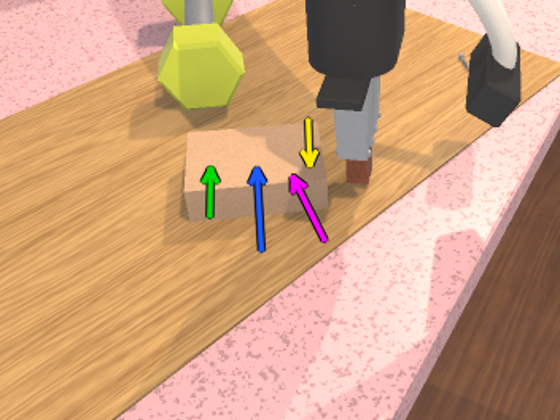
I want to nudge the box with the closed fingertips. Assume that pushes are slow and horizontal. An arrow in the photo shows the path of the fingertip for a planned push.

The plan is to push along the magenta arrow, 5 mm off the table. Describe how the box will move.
It slides, and turns counterclockwise by about 35° (seen from above).

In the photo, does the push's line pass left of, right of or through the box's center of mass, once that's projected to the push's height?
Right of it

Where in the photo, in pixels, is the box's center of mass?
[256, 169]

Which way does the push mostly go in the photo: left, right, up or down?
up

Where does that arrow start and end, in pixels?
From [324, 239] to [293, 177]
